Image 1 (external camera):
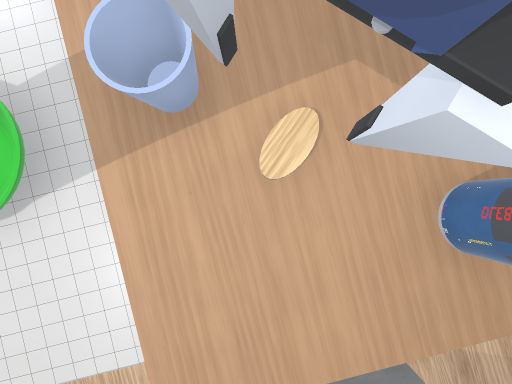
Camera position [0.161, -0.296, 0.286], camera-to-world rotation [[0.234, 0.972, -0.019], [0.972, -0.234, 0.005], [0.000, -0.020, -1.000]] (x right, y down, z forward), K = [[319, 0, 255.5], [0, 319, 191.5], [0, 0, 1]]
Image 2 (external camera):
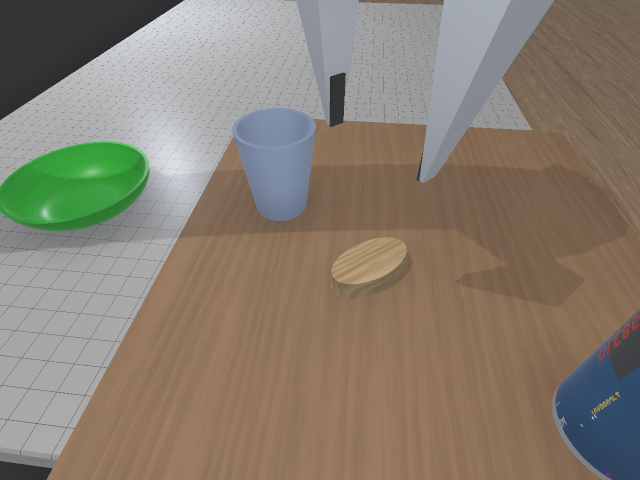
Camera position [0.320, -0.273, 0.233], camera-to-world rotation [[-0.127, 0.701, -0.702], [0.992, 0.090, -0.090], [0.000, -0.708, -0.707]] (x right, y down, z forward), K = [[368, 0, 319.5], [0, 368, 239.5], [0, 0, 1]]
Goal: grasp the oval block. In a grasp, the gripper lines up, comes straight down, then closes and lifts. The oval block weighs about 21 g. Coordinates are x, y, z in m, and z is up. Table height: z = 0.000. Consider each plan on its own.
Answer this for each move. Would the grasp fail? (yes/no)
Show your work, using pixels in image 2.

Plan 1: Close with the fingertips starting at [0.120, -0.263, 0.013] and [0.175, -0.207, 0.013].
Open fingertips: [363, 260] and [441, 328]
Their height above the table: 0.013 m
Way in: a finger hits the oval block at [368, 254].
Answer: yes

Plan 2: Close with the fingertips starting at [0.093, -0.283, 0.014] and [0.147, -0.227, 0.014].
Open fingertips: [341, 233] and [410, 291]
Their height above the table: 0.014 m
Way in: clear.
The fingers overlap it by 0.003 m from their tips.
Width at the pads: 0.036 m
Once gripped, the pads press on it head-on.
Weight: about 21 g
Center of mass: [369, 266], 0.003 m horizontally from the middle of where it's gripped
The pads can hold that.
Answer: no

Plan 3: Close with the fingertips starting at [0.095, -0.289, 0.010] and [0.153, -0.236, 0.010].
Open fingertips: [334, 238] and [398, 299]
Their height above the table: 0.010 m
Way in: clear.
The fingers overlap it by 0.007 m from their tips.
Width at the pads: 0.036 m
Once gripped, the pads press on it head-on.
Weight: about 21 g
Center of mass: [369, 266], 0.004 m horizontally from the middle of where it's gripped
The pads can hold that.
Answer: no

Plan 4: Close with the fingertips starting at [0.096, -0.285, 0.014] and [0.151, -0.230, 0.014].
Open fingertips: [338, 236] and [406, 295]
Their height above the table: 0.014 m
Way in: clear.
The fingers overlap it by 0.003 m from their tips.
Width at the pads: 0.036 m
Once gripped, the pads press on it head-on.
Weight: about 21 g
Center of mass: [369, 266], 0.001 m horizontally from the middle of where it's gripped
The pads can hold that.
Answer: no

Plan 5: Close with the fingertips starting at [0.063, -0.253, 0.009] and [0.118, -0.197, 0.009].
Open fingertips: [377, 218] and [446, 269]
Their height above the table: 0.009 m
Way in: clear.
Between the pads: nothing. They close 0.005 m to the side of it.
Answer: yes
